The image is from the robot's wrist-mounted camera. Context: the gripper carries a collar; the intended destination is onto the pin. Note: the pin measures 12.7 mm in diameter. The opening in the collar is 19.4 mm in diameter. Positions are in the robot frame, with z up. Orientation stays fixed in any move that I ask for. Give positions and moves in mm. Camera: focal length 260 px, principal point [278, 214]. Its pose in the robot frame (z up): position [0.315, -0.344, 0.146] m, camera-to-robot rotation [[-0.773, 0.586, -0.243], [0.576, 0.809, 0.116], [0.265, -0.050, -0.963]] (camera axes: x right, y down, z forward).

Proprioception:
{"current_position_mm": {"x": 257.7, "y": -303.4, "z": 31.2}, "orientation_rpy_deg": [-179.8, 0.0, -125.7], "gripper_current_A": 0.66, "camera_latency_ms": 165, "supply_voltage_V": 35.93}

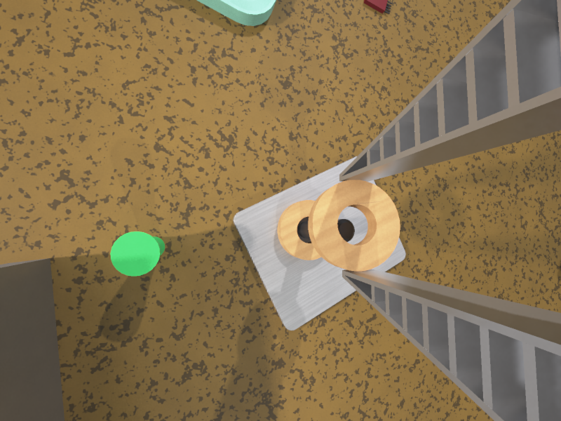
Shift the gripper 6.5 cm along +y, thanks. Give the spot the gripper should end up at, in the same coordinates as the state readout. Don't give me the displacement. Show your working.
Now at {"x": 257.7, "y": -303.4, "z": 31.2}
Move by {"x": 0.0, "y": 65.0, "z": 0.0}
x: 257.7 + 0.0 = 257.7
y: -303.4 + 65.0 = -238.4
z: 31.2 + 0.0 = 31.2
So: {"x": 257.7, "y": -238.4, "z": 31.2}

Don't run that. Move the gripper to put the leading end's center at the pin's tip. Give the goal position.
{"x": 258.2, "y": -300.5, "z": 25.3}
